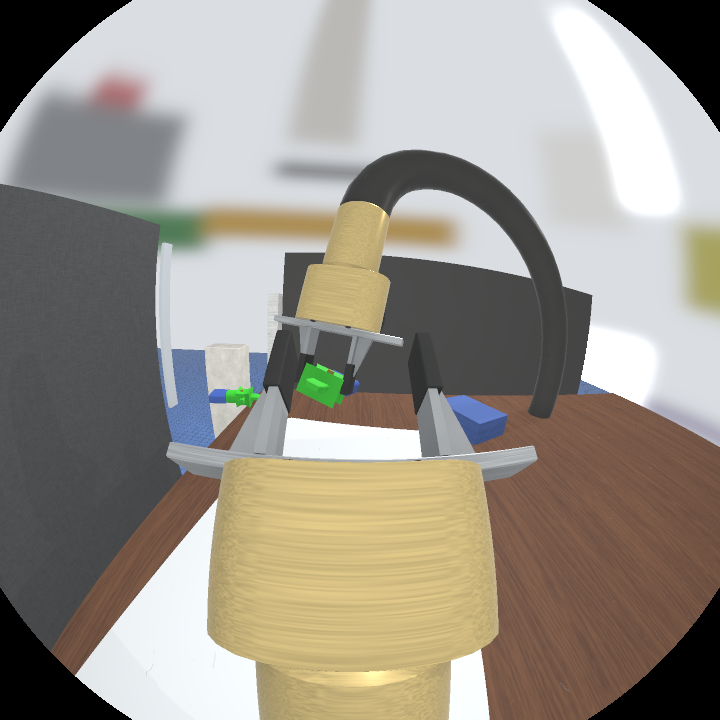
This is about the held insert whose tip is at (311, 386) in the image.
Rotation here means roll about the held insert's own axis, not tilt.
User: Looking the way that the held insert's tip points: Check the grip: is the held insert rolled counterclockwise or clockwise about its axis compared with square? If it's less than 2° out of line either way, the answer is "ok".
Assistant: counterclockwise
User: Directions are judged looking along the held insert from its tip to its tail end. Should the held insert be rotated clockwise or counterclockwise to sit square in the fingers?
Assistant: counterclockwise
